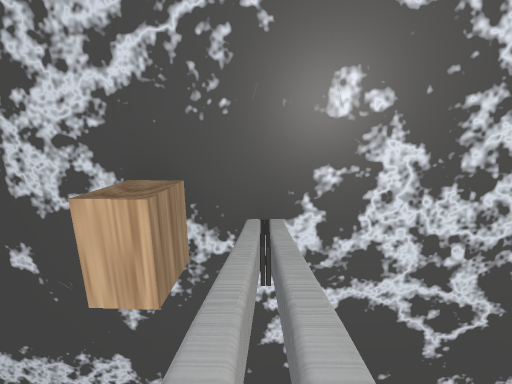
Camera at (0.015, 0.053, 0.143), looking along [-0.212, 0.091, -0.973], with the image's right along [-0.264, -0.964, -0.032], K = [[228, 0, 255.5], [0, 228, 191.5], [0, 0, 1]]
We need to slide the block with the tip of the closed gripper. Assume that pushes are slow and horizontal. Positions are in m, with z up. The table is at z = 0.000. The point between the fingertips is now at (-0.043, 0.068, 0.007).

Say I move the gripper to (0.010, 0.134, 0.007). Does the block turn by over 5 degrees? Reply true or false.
true

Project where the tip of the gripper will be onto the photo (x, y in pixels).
(139, 182)

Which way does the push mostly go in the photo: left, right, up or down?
left
